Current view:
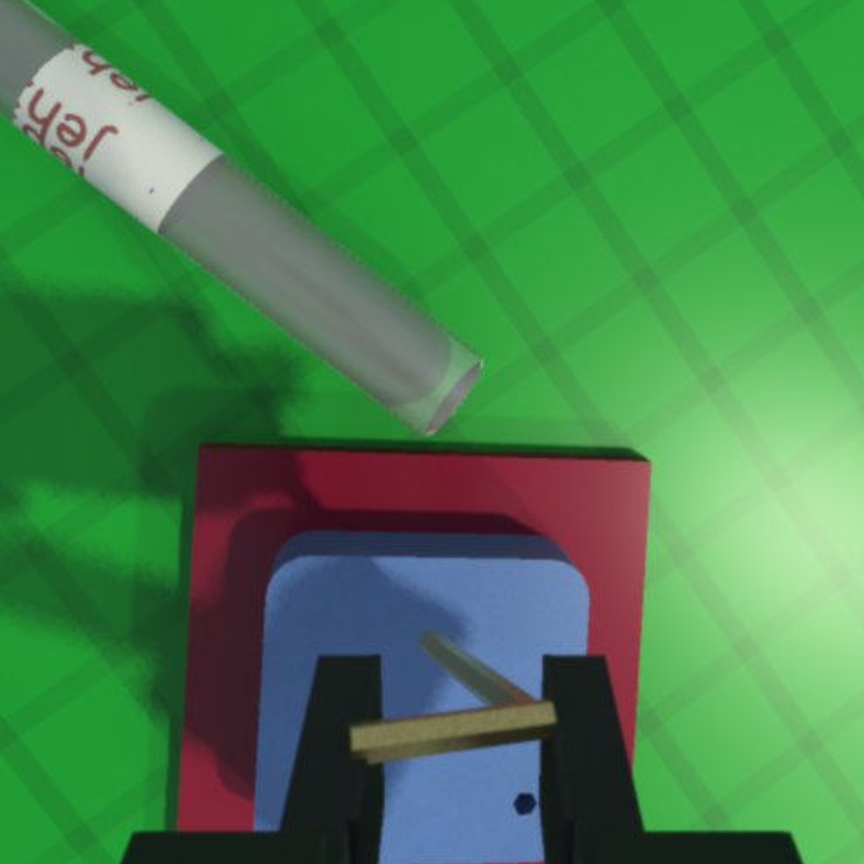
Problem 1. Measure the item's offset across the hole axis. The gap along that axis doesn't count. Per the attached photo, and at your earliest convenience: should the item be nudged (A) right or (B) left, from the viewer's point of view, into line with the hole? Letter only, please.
A
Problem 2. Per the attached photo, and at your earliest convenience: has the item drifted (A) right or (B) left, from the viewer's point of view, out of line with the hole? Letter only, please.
B
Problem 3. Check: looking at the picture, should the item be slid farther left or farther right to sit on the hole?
Farther right
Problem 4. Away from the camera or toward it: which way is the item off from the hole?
toward
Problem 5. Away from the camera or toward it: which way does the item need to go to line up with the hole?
away
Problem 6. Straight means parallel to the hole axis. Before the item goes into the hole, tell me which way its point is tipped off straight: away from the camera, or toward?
Away
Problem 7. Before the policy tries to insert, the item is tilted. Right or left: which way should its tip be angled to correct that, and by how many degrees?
Right, 11 degrees
